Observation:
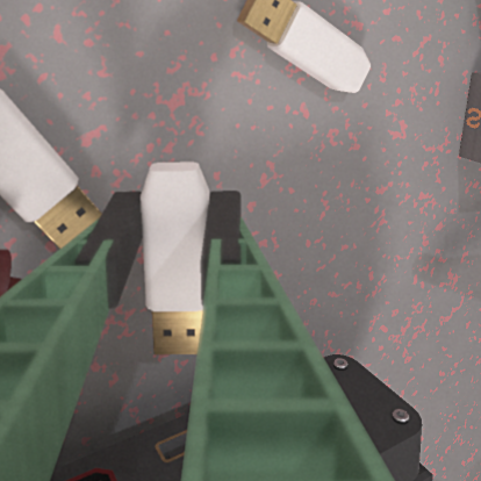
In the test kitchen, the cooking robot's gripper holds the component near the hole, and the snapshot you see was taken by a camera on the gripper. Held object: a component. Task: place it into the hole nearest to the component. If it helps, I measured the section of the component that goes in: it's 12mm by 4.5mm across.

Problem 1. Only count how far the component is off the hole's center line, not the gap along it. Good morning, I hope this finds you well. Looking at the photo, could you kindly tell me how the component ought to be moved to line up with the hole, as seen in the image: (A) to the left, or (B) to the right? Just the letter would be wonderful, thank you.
B
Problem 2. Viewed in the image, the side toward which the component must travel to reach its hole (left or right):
Right
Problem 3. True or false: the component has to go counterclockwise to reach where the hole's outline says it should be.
True.
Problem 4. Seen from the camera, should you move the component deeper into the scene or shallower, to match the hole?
Shallower
